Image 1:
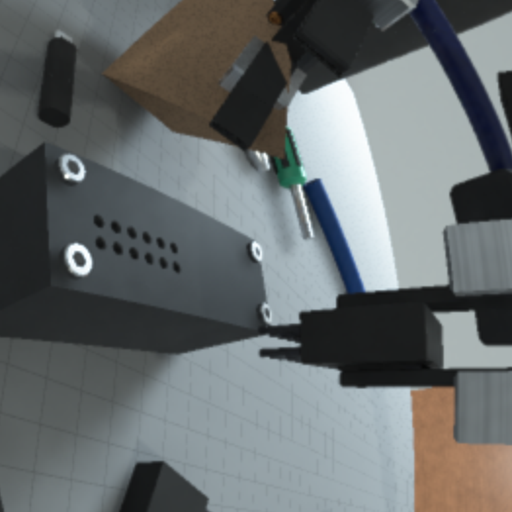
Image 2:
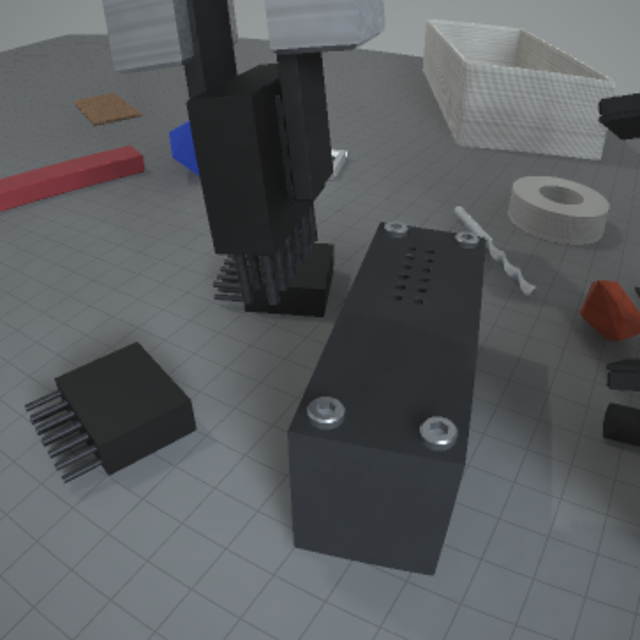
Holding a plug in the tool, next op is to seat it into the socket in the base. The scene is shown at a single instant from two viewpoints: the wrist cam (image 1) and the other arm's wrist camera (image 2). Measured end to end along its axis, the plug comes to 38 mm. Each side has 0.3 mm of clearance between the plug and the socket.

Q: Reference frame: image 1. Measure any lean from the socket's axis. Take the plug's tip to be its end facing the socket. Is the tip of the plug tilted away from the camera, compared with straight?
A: Yes
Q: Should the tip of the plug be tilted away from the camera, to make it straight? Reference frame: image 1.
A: No
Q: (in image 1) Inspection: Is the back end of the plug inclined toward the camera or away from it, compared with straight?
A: The back end is inclined 2° toward the camera.
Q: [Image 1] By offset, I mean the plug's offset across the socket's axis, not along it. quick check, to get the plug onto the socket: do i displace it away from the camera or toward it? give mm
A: toward the camera, 24.3 mm
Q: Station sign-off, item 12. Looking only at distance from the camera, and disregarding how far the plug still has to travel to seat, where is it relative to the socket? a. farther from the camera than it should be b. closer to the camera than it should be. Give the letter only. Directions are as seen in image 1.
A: a
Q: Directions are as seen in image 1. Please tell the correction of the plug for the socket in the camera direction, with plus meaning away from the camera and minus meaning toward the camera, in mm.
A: -24.3 mm
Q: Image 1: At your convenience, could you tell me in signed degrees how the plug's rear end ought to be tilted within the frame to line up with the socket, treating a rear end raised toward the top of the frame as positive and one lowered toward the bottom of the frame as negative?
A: +7°
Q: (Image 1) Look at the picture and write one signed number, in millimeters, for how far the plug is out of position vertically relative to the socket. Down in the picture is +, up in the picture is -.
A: +32.3 mm
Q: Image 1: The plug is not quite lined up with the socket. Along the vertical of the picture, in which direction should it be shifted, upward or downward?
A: Upward
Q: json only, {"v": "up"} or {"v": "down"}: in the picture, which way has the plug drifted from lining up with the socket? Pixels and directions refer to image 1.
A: {"v": "down"}
